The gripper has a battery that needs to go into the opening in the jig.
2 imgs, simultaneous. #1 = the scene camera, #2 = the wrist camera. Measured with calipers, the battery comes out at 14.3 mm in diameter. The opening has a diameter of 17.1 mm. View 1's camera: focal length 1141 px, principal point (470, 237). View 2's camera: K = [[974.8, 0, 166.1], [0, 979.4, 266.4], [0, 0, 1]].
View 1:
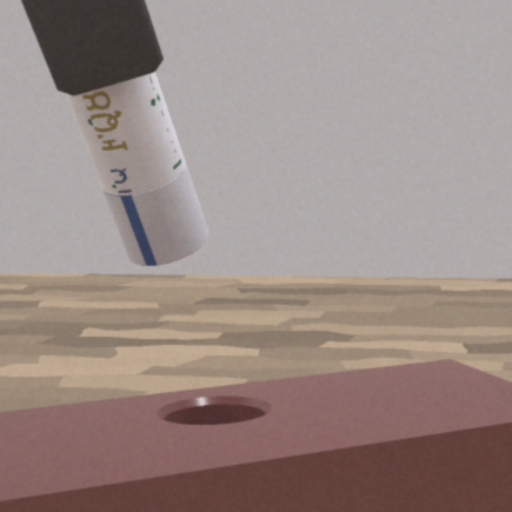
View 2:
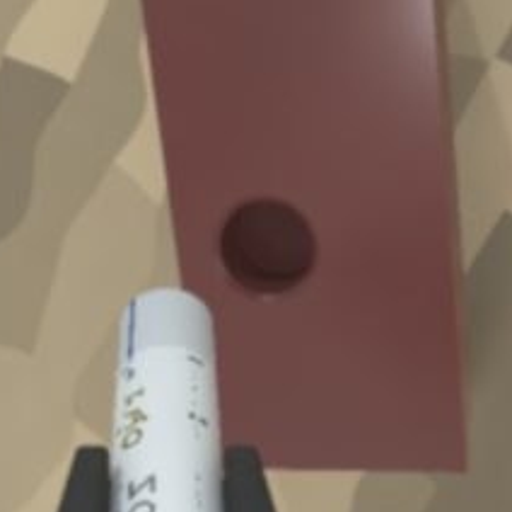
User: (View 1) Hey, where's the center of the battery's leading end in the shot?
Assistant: (169, 245)

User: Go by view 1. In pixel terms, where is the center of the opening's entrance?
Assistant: (215, 409)

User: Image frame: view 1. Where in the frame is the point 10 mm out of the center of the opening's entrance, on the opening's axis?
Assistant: (213, 352)

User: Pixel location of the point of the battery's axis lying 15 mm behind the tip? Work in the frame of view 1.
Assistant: (142, 169)

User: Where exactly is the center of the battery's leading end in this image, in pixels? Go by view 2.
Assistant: (166, 324)

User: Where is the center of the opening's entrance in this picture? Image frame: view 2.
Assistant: (264, 249)

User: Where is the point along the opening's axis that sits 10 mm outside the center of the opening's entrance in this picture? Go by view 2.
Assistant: (251, 264)

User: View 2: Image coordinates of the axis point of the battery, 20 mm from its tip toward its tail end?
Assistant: (166, 413)

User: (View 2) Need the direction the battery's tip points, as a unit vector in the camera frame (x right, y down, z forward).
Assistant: [0.00, -0.56, 0.83]

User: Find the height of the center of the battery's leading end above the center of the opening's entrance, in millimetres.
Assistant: 27.6

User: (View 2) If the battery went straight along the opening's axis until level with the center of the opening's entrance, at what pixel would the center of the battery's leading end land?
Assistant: (214, 276)

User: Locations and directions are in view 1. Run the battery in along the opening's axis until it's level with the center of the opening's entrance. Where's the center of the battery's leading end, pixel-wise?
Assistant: (173, 400)

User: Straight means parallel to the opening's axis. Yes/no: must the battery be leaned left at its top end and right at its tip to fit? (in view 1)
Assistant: no

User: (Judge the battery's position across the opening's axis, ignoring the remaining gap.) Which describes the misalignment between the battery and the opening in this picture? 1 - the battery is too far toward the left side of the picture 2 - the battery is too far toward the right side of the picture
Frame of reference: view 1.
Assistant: 1

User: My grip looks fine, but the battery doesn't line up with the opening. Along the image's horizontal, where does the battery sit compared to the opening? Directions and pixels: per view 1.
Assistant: To the left of it.

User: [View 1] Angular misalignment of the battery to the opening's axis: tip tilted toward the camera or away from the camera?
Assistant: Away

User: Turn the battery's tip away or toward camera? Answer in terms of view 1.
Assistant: toward

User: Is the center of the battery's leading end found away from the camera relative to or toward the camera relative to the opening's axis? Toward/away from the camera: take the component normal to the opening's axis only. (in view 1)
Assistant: Away
